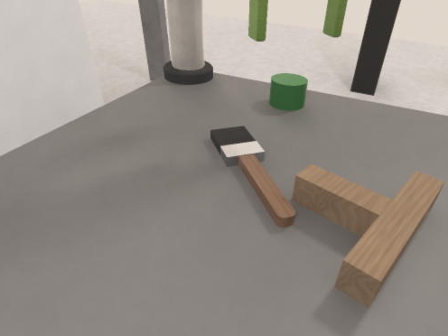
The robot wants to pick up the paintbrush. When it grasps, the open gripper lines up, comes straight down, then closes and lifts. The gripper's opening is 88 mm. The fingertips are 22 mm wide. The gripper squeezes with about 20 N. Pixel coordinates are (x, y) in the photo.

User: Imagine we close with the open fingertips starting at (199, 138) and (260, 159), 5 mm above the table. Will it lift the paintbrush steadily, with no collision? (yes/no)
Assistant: no
